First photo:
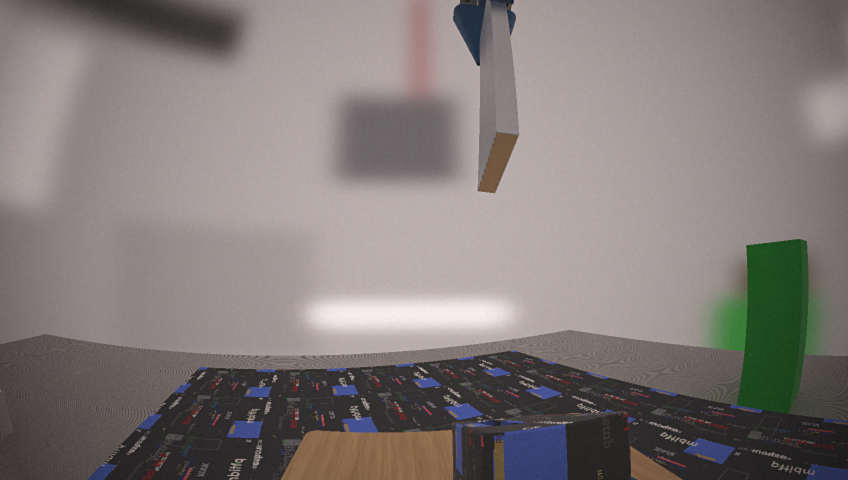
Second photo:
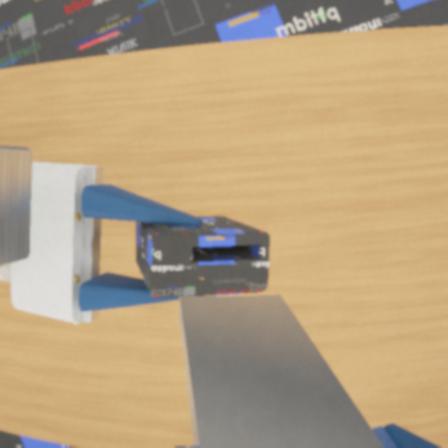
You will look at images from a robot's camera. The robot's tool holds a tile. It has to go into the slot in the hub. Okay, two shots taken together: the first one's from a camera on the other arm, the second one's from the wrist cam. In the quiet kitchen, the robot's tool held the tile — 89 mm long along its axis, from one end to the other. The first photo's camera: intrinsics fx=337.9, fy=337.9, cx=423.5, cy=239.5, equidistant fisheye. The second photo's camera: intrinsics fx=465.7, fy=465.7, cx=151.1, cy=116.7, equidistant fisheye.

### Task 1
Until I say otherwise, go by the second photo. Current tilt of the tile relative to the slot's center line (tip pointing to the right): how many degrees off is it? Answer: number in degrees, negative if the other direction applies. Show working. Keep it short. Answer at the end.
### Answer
Tip at (230, 304)
50 mm back along its center line: (264, 392)
If it were straight, that would be at (295, 366)
The difference has a component of 28.7 px to the left
At about 4.28 px/mm, that's 28.7 / 4.28 = 6.7 mm
Its rear end leans asin(6.7 / 50) = 8° that way, so its tip points to the right
Final answer: 8
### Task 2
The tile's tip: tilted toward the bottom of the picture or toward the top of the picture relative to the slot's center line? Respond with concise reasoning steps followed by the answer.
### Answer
Tip at (230, 304)
50 mm back along its center line: (264, 392)
If it were straight, that would be at (295, 366)
The difference has a component of 22.2 px toward the bottom of the picture
At about 3.94 px/mm, that's 22.2 / 3.94 = 5.6 mm
Its rear end leans asin(5.6 / 50) = 6° that way, so its tip points toward the top of the picture
Final answer: up
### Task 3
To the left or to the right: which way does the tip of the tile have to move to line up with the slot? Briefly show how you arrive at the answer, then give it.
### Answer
Tip at (230, 304), slot at (227, 253)
Gap along the axis ≈ 70.8 mm
Pushed straight in, it lands at (185, 260)
Its miss has a component of 41.8 px to the left
Scale that way ≈ 2.09 px/mm
Offset = 41.8 / 2.09 = 20.0 mm
Final answer: right
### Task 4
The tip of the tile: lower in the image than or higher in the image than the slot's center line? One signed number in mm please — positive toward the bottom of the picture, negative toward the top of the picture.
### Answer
2.4
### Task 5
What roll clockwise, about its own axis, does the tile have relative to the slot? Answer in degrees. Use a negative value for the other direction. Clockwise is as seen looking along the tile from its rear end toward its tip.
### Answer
0
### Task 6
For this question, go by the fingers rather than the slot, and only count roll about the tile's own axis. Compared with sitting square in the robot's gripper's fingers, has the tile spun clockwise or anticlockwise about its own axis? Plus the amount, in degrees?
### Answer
0°
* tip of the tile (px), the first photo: (495, 166)
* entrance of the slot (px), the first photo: (494, 422)
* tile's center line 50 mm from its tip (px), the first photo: (493, 62)
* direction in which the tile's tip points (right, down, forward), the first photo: [-0.11, 0.93, -0.36]
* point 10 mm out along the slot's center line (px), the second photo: (233, 257)
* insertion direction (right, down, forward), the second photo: [-0.13, 0.10, 0.99]
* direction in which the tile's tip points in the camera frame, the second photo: [0.01, -0.01, 1.00]
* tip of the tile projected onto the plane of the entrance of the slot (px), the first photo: (526, 423)
